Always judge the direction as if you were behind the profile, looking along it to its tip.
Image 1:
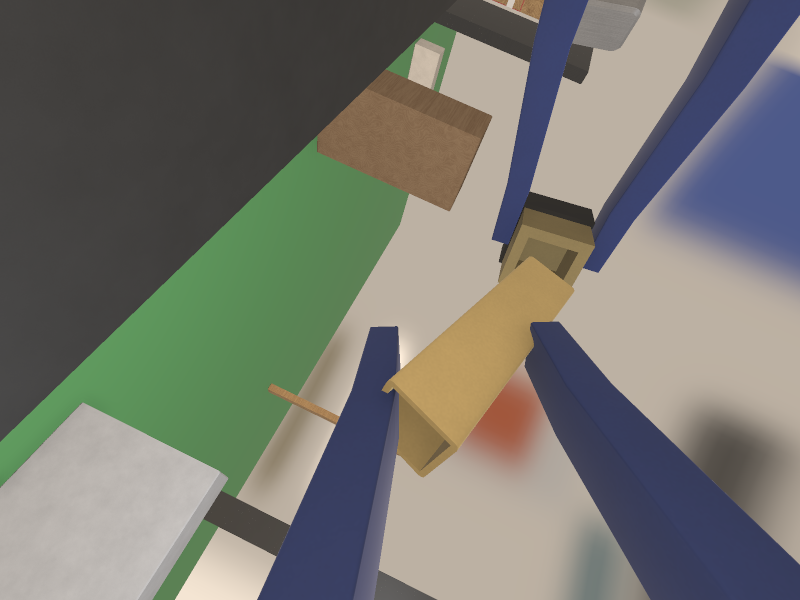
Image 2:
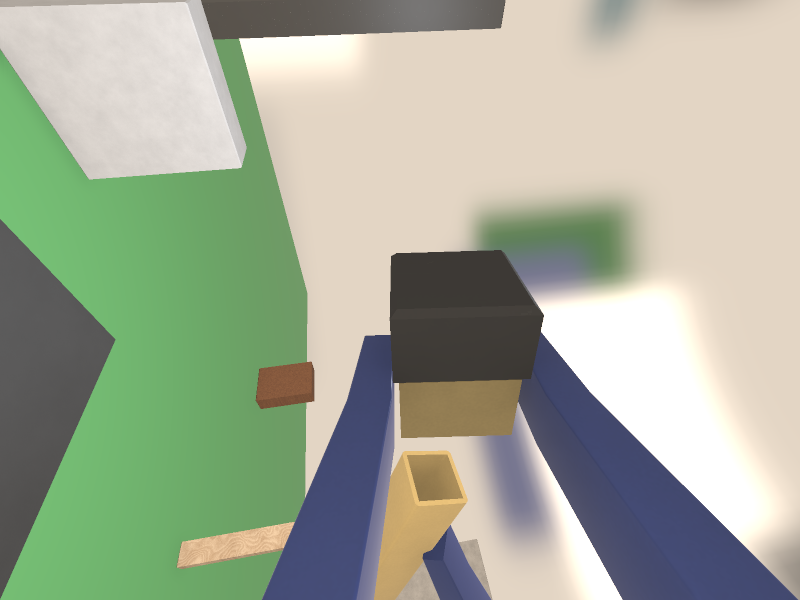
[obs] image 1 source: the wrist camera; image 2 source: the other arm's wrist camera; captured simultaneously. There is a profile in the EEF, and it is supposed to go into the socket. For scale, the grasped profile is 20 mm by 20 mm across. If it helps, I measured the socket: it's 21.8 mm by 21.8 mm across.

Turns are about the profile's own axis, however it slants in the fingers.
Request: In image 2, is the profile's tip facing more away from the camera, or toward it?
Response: toward
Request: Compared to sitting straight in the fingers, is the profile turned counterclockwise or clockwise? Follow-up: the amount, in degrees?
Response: 29° clockwise
